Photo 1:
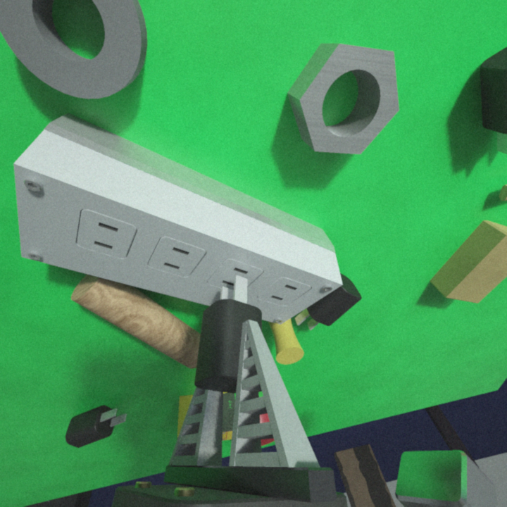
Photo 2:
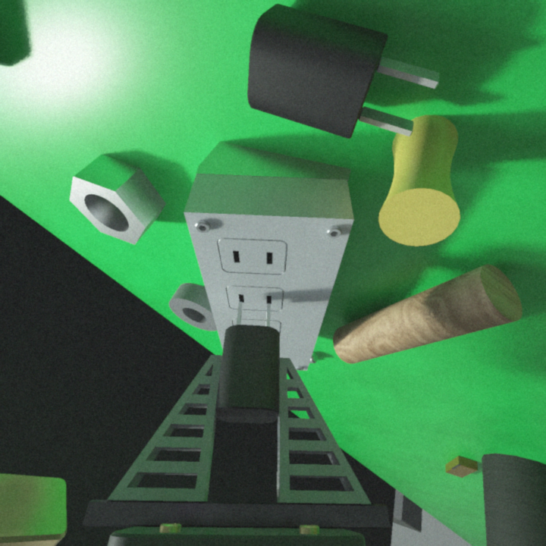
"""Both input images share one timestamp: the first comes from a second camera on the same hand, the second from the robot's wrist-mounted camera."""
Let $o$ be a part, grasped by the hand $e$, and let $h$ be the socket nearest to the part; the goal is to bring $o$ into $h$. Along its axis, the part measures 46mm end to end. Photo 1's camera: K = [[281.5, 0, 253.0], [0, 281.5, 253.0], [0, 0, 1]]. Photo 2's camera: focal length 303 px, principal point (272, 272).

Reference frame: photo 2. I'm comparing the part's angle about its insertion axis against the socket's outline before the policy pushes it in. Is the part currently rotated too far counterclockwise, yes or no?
No.
